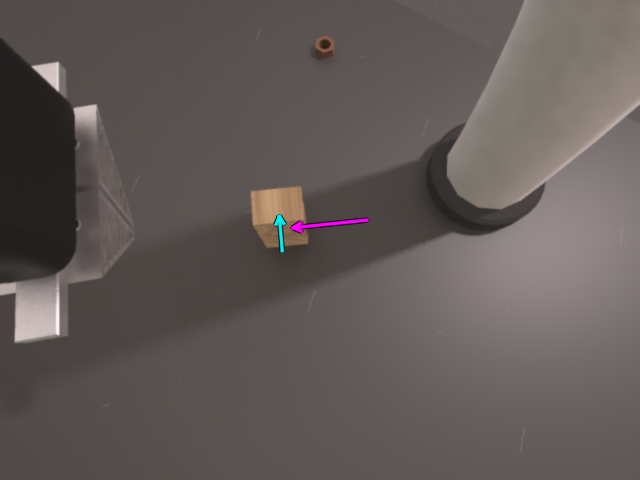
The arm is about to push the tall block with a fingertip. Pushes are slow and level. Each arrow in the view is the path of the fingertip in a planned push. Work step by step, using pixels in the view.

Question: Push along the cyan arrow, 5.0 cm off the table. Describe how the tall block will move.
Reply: Center of mass: [282, 219]
Path: [282, 250] to [279, 216]
The push is 5.0 cm up, and the edge of the base is 1.2 cm past the center of mass.
Tipping takes table friction over about 0.2, and most tables have more.
Answer: It starts to tip over.
